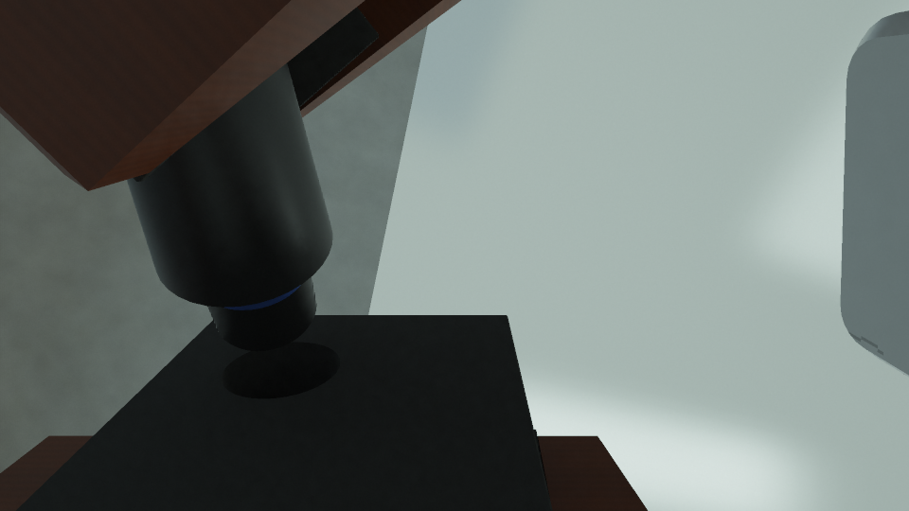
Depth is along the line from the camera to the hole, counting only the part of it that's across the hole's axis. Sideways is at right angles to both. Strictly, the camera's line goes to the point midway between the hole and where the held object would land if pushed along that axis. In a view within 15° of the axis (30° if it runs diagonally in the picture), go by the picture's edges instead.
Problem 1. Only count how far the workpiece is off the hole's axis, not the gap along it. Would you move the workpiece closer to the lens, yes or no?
Yes
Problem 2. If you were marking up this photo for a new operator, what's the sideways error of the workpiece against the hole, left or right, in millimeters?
Left, 0.8 mm
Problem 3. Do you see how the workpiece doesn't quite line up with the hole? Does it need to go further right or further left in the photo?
It needs to go further right.
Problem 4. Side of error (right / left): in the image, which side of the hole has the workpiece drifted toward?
Left
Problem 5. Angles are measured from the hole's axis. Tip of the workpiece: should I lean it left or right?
Left.
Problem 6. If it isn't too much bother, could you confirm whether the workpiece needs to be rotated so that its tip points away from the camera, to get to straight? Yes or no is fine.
No
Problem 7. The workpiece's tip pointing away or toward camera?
away
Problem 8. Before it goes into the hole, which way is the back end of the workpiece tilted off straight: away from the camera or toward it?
The back end is tilted 27° toward the camera.
